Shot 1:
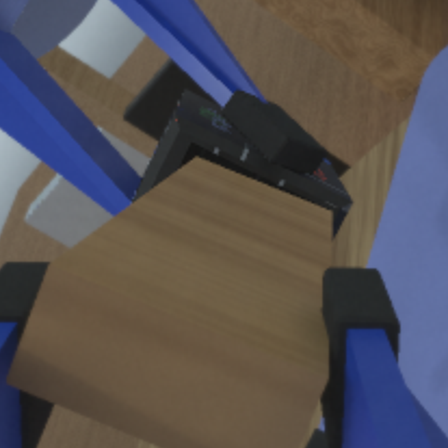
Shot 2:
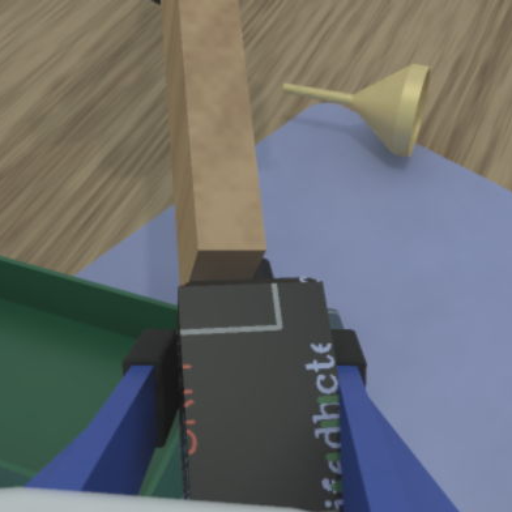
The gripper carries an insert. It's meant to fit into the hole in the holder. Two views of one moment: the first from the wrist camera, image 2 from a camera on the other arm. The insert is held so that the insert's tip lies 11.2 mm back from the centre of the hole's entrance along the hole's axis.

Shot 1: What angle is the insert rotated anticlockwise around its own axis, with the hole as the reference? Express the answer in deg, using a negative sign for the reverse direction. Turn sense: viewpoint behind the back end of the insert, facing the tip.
+5.1
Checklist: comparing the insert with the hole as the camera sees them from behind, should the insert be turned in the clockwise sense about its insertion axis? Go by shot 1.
Yes
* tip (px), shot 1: (252, 213)
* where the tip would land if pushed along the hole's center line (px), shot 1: (251, 203)
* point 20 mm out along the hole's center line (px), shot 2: (225, 242)
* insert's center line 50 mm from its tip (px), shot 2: (202, 81)
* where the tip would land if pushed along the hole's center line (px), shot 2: (224, 328)
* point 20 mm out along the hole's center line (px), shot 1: (245, 228)
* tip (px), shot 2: (220, 280)
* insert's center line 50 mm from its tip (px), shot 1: (229, 257)
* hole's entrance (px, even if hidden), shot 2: (234, 326)
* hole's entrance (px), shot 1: (243, 209)
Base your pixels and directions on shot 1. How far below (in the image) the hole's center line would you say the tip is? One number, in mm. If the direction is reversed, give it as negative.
-1.3
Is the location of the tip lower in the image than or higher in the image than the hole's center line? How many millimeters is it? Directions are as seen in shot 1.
higher, 1.3 mm
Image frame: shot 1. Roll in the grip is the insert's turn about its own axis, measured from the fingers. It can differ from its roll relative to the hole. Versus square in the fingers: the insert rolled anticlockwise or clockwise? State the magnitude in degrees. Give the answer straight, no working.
clockwise, 20.7°
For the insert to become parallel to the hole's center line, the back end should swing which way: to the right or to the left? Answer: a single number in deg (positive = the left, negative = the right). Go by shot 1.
-5.6
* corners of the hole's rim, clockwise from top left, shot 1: (191, 141), (328, 209), (294, 274), (158, 208)
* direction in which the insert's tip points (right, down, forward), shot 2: [0.11, 0.94, -0.32]
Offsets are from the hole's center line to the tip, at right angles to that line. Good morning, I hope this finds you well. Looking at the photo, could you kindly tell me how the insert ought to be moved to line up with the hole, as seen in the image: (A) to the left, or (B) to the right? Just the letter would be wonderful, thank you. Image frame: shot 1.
A
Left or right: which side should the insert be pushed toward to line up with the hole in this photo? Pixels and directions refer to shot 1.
left
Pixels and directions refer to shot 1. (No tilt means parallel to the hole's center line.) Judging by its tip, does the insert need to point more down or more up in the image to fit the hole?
up
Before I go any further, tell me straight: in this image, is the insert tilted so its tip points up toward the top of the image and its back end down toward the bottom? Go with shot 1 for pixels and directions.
No
